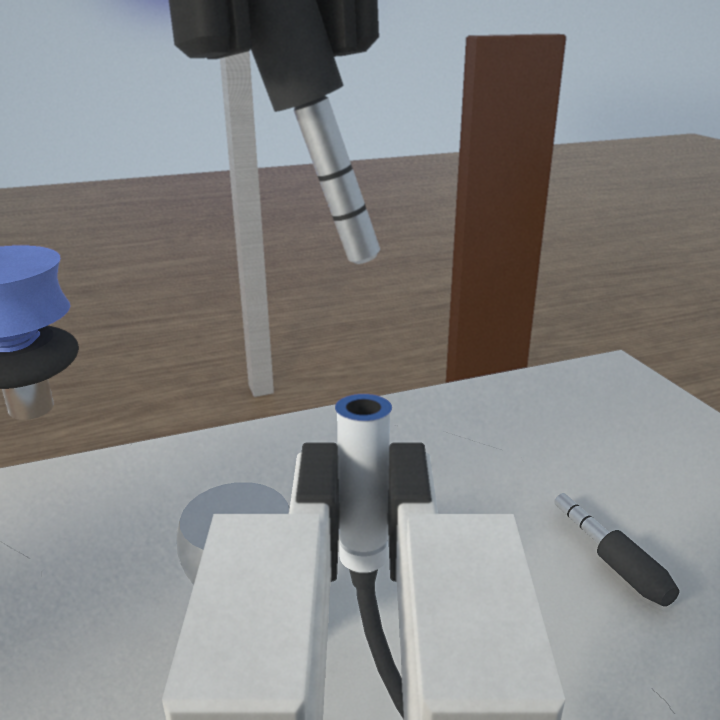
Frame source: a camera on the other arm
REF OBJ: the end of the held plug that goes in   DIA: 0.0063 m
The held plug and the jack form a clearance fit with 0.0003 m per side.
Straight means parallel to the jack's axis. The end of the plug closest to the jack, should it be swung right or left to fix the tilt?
It should be swung left.
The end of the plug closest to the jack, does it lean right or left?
It leans right.
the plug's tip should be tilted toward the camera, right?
yes
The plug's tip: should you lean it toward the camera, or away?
toward
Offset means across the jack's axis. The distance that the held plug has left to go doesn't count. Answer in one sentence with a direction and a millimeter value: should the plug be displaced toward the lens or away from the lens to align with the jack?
It should be displaced 7 mm toward the lens.
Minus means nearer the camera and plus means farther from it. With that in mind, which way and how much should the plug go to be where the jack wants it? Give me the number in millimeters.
-7 mm
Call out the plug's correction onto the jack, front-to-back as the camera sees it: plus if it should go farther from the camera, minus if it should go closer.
-7 mm
